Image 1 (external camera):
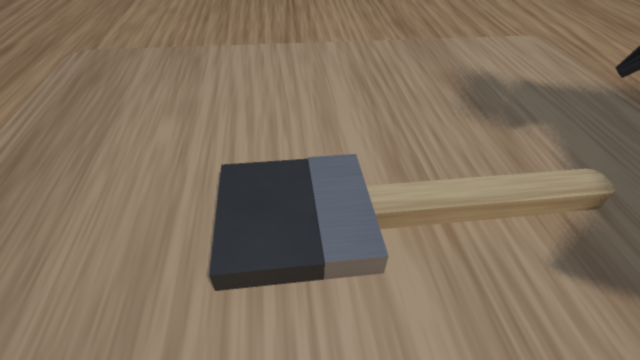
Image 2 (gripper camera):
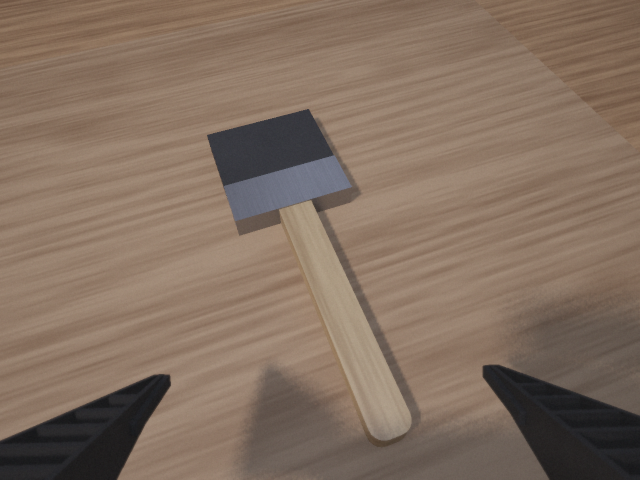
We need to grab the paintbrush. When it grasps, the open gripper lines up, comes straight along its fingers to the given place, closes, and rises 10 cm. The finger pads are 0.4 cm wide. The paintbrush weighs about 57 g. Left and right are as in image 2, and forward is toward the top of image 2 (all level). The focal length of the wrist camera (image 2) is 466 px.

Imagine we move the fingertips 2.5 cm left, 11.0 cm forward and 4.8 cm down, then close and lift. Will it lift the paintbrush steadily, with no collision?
Yes

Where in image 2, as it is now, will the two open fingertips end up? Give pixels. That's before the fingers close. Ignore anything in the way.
(187, 209) and (371, 203)

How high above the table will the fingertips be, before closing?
0.8 cm

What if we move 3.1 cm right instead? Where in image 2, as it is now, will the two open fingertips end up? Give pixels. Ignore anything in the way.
(267, 378) and (579, 369)

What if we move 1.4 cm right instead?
(215, 379) and (526, 370)

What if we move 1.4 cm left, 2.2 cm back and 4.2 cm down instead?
(153, 477) and (424, 469)

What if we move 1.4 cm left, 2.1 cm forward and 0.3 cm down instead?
(145, 324) and (429, 315)

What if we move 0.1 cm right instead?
(174, 379) and (485, 370)

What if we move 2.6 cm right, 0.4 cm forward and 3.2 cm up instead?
(236, 325) and (607, 314)
